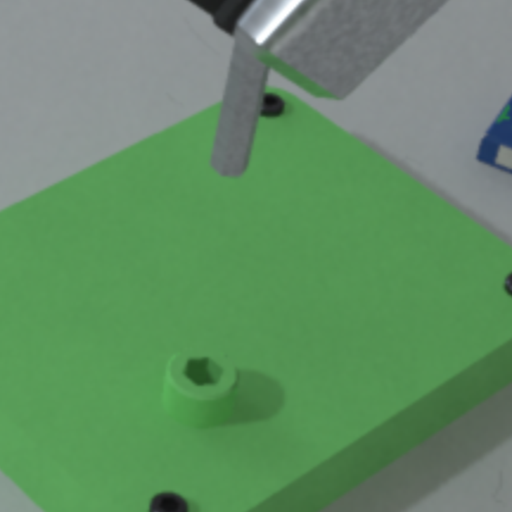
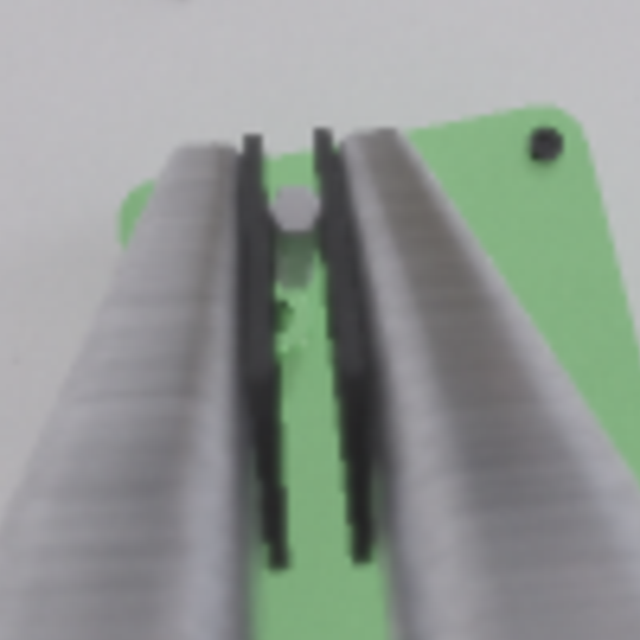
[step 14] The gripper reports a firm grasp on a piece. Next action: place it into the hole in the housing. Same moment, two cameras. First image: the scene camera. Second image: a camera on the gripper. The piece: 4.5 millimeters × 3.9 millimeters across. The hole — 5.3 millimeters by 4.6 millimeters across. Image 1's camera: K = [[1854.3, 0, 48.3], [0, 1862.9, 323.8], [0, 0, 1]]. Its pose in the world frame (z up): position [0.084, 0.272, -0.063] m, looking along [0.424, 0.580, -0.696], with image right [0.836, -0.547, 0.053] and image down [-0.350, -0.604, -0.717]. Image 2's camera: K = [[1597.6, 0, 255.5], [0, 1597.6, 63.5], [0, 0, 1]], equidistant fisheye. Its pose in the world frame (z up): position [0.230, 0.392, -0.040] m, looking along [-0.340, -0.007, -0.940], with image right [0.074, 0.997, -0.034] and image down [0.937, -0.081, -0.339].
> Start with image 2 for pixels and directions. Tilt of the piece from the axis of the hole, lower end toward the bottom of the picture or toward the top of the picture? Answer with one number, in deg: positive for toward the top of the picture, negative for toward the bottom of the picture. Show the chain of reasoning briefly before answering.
Lower end at (293, 272)
30 mm back along its center line: (294, 219)
If it were straight, that would be at (289, 193)
The difference has a component of 25.3 px toward the bottom of the picture
At about 11.98 px/mm, that's 25.3 / 11.98 = 2.1 mm
Its rear end leans asin(2.1 / 30) = 4° that way, so its lower end points toward the top of the picture
So: 4
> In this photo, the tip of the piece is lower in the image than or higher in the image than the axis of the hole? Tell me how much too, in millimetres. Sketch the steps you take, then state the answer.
Lower end at (293, 272), hole at (272, 315)
Gap along the axis ≈ 29.5 mm
Pushed straight in, it lands at (296, 326)
Its miss has a component of 10.8 px toward the bottom of the picture
Scale that way ≈ 8.38 px/mm
Offset = 10.8 / 8.38 = 1.3 mm
So: Lower, 1.3 mm
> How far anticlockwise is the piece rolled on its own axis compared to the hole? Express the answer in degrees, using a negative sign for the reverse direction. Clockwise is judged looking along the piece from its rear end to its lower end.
-7
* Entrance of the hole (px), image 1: (203, 371)
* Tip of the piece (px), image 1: (228, 167)
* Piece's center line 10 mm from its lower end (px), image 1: (243, 94)
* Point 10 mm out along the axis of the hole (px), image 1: (212, 312)
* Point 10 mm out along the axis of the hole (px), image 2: (270, 299)
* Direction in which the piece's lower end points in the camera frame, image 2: [0.02, 0.27, 0.96]
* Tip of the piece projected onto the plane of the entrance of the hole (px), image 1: (199, 353)
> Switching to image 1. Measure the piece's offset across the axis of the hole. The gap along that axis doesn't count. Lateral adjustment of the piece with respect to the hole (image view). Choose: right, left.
Right
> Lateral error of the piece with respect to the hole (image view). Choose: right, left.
Left
